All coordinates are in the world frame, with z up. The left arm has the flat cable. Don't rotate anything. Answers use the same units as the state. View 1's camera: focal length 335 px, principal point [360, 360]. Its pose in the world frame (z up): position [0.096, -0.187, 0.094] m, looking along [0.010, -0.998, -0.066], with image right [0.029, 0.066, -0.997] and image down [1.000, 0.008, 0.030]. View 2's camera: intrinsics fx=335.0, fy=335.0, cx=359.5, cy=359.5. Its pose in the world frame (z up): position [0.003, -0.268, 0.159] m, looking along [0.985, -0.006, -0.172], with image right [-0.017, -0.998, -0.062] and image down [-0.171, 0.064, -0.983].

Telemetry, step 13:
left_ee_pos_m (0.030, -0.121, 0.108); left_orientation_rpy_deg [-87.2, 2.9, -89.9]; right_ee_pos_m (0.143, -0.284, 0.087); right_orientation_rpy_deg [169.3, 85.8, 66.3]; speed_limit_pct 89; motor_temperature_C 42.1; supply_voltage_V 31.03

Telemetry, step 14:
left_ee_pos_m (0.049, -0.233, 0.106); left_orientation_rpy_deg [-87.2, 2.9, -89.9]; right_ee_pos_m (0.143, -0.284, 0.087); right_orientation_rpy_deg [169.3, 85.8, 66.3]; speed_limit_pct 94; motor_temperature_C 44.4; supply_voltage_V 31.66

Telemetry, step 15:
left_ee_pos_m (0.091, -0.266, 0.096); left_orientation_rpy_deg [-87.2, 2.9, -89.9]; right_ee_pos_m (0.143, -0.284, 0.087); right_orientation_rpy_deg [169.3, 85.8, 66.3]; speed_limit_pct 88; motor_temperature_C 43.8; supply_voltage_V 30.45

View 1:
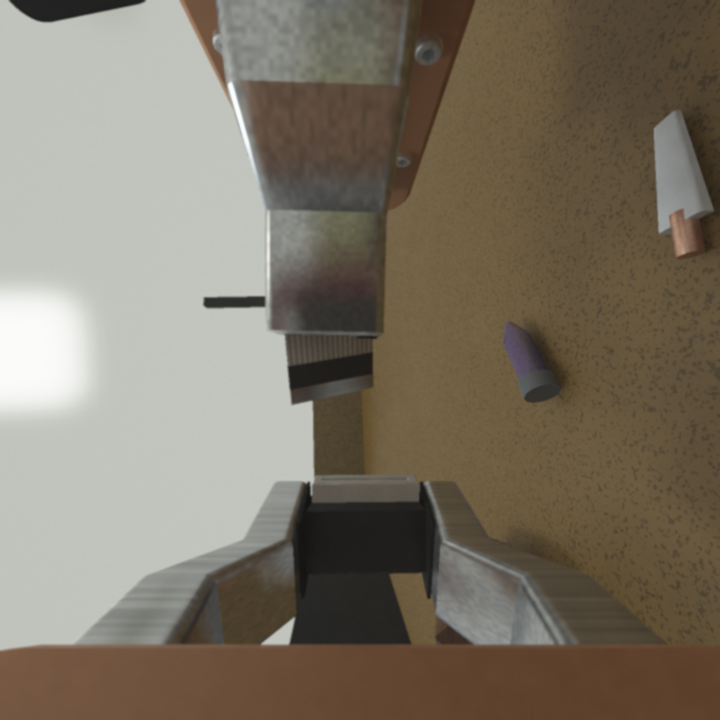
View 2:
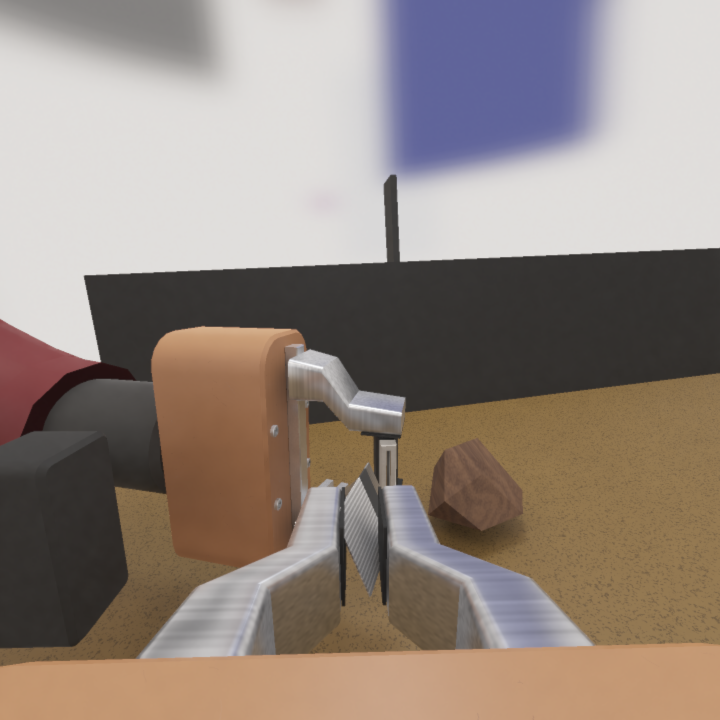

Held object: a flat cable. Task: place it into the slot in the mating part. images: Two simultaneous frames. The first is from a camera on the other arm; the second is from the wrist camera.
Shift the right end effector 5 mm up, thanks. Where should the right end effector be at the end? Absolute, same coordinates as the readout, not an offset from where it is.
(0.143, -0.284, 0.092)
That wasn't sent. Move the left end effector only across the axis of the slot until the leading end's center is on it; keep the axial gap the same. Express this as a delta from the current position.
(0.000, -0.004, -0.008)
